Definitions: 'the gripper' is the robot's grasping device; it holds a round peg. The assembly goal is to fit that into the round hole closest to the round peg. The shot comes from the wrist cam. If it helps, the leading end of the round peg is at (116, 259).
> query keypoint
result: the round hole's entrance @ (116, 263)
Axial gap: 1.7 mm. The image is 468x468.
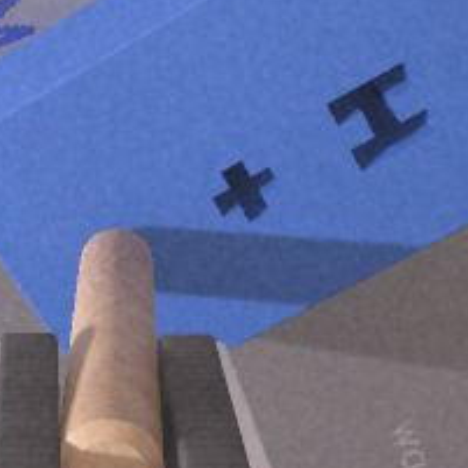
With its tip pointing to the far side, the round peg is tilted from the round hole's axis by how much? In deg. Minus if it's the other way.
6

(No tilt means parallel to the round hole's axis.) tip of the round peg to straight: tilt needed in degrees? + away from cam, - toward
-6°

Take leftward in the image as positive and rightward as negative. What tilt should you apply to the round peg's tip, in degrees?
3°

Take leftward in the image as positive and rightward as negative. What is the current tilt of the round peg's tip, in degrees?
-3°
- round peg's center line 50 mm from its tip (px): (112, 387)
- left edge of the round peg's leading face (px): (91, 262)
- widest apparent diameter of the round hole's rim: 74 px
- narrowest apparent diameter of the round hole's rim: 67 px
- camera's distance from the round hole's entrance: 19.9 cm
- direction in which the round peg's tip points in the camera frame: [0.04, -0.31, 0.95]
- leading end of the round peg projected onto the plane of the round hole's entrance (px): (116, 255)
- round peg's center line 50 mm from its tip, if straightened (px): (138, 418)
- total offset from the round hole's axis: 1.4 mm
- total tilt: 7°
